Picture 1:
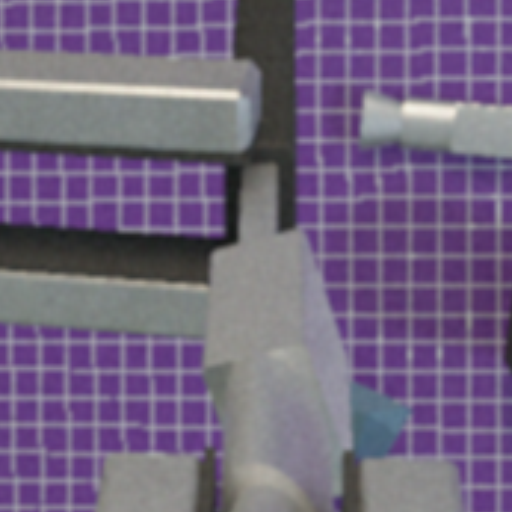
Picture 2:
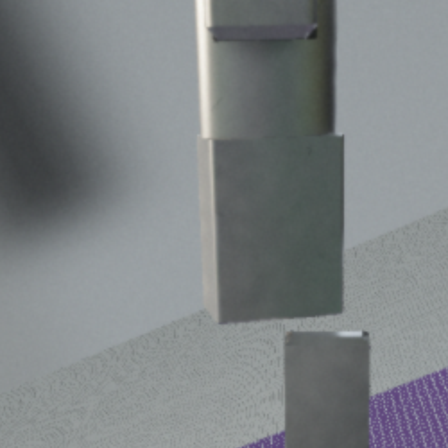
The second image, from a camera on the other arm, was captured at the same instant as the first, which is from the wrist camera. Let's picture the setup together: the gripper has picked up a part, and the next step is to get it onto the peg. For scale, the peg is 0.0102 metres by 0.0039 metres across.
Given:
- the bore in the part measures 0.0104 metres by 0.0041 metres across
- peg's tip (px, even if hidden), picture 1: [254, 353]
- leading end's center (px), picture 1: [280, 306]
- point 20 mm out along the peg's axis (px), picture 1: [250, 474]
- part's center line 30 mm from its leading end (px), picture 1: [278, 499]
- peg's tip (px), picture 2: [327, 333]
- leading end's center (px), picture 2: [272, 310]
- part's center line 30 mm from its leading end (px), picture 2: [267, 47]
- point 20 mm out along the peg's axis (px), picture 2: [327, 161]
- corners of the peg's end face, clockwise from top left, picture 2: [286, 329], [368, 329], [369, 337], [284, 338]
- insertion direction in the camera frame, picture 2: [0.02, 0.94, 0.34]
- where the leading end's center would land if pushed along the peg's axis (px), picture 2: [272, 328]
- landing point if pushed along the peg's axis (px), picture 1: [280, 295]
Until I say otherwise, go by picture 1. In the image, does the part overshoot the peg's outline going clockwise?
No.
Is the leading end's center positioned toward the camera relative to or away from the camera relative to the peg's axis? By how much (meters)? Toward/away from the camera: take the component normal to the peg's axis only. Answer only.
toward, 0.0066 m
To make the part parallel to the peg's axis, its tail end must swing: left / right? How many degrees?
0°
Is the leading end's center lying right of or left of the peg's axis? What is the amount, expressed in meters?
right, 0.0024 m
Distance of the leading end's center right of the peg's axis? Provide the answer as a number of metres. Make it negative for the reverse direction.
+0.0024
